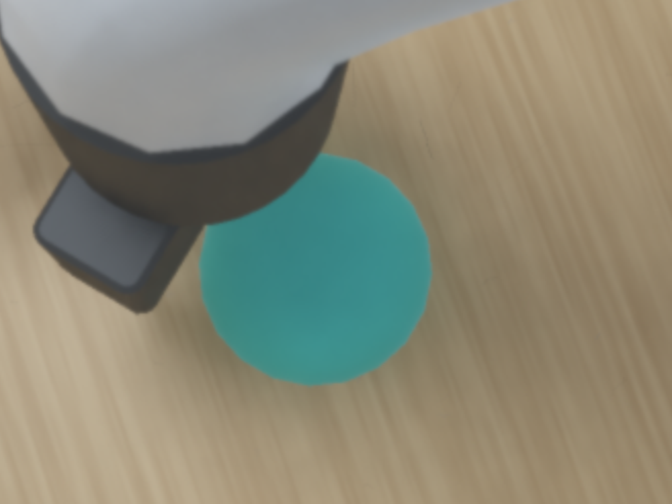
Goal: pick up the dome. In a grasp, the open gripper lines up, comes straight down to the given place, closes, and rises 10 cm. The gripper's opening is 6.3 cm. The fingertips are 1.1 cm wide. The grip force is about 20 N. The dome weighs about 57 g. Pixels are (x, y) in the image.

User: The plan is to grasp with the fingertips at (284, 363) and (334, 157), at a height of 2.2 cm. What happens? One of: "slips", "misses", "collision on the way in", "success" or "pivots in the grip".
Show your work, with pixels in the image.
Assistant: Way in: clear.
The fingers overlap it by 1.3 cm from their tips.
They meet a corner or a slope.
That's too steep for friction to hold.
Answer: slips
